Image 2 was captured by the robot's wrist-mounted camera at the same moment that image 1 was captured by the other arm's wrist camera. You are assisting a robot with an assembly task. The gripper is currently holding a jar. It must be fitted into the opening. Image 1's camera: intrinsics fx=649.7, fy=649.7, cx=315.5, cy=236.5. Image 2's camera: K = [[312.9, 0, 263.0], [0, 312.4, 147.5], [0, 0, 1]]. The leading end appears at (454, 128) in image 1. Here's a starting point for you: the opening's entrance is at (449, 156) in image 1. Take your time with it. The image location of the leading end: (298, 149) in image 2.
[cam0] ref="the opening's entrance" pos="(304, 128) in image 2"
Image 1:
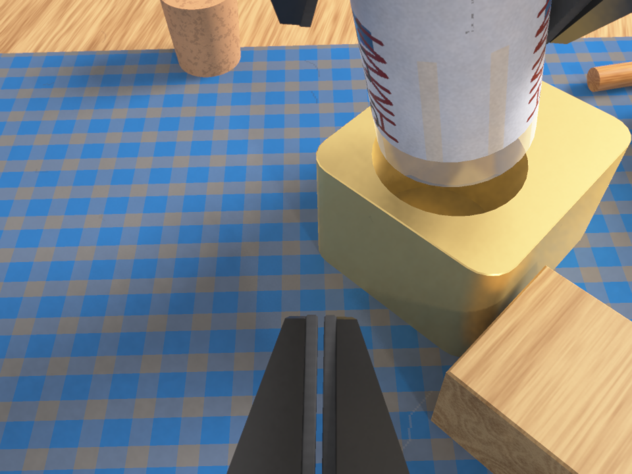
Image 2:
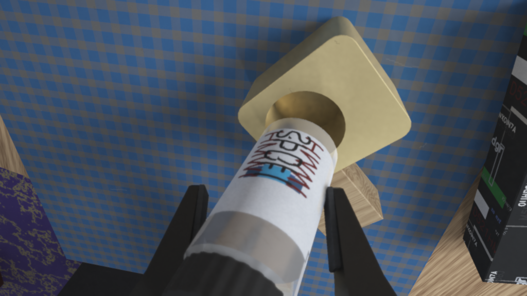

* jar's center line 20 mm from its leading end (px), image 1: (451, 68)
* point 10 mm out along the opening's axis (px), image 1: (454, 128)
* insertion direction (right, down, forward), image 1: [0.02, 0.61, 0.79]
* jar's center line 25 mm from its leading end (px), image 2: (282, 183)
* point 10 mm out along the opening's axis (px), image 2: (303, 138)
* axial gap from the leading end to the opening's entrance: 14 mm
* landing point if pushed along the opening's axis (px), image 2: (300, 134)
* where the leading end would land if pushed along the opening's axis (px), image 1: (446, 168)

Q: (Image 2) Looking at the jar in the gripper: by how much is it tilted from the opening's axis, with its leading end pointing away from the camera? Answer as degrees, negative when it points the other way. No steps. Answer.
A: -5

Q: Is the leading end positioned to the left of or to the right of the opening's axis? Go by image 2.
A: left

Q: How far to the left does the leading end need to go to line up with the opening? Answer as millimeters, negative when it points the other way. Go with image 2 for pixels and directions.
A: -1

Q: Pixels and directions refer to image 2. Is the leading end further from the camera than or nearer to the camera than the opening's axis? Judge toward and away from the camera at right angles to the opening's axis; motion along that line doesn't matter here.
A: further
